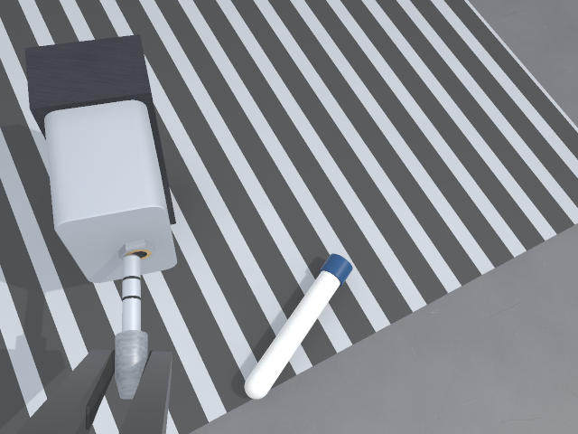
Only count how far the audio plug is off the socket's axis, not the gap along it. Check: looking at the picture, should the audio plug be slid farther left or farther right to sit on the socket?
Farther right

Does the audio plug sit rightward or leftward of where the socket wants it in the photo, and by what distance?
Leftward, 2.4 mm

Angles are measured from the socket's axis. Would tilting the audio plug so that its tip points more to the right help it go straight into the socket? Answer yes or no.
no

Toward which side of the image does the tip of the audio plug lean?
Right

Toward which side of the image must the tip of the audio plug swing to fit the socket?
Left

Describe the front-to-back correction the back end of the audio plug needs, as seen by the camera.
Leaning away from the camera
